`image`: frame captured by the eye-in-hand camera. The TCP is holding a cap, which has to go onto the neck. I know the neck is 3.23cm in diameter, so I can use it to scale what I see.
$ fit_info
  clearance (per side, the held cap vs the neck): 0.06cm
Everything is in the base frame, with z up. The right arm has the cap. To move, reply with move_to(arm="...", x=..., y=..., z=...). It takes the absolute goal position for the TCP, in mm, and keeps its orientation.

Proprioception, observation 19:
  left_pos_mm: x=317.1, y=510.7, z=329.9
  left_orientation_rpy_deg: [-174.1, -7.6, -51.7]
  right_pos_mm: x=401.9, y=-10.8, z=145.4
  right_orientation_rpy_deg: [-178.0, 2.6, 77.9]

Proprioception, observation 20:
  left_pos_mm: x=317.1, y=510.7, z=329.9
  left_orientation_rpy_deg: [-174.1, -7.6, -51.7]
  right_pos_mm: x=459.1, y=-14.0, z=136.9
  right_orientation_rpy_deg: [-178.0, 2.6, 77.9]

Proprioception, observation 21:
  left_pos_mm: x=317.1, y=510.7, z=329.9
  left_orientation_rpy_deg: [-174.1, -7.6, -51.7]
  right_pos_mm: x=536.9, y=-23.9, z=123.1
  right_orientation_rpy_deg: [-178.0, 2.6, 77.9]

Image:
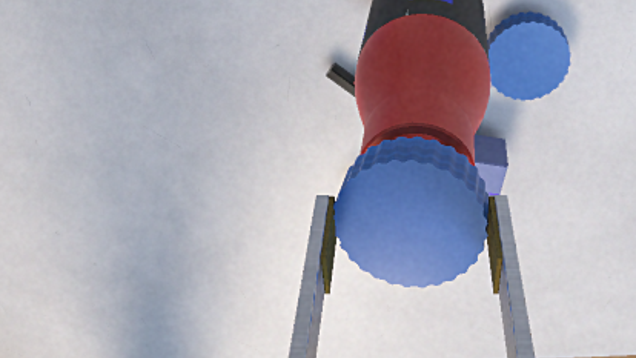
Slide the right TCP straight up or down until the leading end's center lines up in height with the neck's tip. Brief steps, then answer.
Now at x=536.9, y=-23.9, z=123.1
Move by x=0.0, y=0.0, z=-16.2
x: 536.9 + 0.0 = 536.9
y: -23.9 + 0.0 = -23.9
z: 123.1 - 16.2 = 106.9
Final answer: move_to(arm="right", x=536.9, y=-23.9, z=106.9)

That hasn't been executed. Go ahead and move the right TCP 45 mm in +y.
move_to(arm="right", x=536.9, y=21.1, z=123.1)

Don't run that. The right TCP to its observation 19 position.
move_to(arm="right", x=401.9, y=-10.8, z=145.4)
